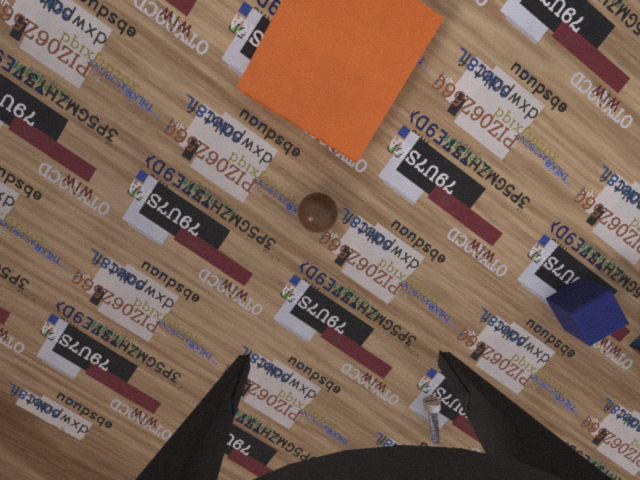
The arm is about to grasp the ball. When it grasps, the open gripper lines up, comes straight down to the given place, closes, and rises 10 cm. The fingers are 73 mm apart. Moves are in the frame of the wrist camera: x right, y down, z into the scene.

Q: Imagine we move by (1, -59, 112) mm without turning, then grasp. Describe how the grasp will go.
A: The fingers miss it, and close on air.

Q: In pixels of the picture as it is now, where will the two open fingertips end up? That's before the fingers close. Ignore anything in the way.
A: (282, 223) and (387, 221)

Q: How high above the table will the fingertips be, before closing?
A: 49 mm

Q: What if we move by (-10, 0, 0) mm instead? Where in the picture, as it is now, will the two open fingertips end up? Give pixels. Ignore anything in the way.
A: (223, 361) and (412, 358)

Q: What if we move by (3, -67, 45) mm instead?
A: (272, 200) and (415, 199)
